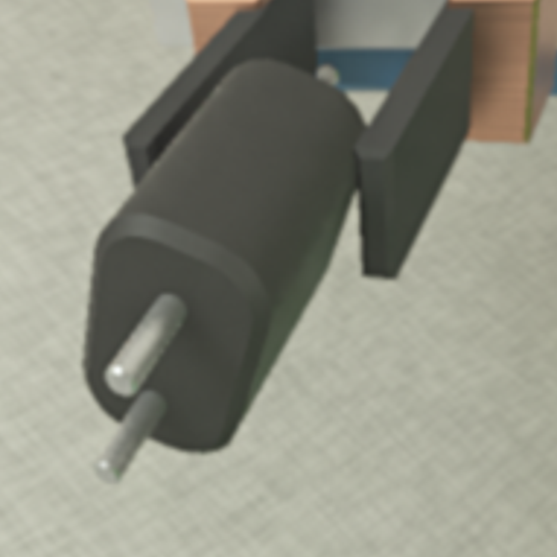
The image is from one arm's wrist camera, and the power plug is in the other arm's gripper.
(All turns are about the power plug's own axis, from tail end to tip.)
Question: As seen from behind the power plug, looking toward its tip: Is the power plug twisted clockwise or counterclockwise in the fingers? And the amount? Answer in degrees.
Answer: Counterclockwise, 22°

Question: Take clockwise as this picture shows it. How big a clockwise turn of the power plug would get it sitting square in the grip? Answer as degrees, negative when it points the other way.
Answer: -22

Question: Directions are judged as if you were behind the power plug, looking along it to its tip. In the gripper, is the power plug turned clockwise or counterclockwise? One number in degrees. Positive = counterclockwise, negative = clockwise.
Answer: 22
